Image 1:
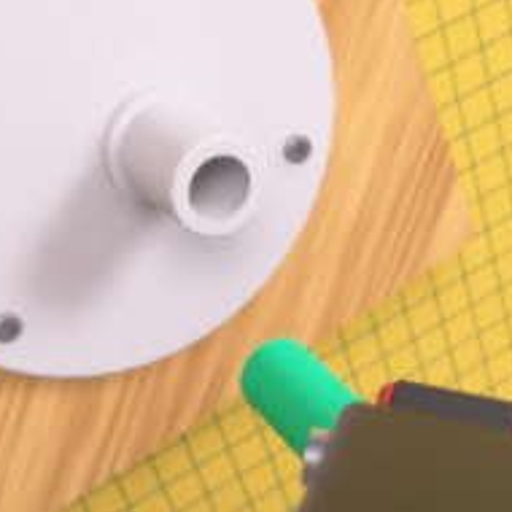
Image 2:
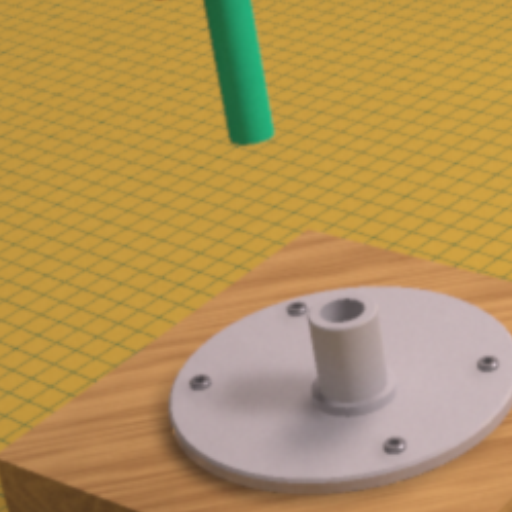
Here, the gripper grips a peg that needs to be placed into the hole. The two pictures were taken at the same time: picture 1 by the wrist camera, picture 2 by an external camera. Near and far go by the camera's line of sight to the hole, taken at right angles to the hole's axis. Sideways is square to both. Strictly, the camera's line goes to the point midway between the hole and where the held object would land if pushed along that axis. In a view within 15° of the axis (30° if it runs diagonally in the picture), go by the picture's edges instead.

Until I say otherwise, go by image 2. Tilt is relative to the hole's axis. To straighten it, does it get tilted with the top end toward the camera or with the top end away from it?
Top toward
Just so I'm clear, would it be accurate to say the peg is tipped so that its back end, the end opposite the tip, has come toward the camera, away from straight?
No
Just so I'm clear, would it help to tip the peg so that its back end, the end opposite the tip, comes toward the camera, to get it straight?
Yes
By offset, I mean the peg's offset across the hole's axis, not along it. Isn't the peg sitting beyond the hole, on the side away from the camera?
Yes
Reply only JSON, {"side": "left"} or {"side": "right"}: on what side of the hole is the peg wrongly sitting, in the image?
{"side": "left"}
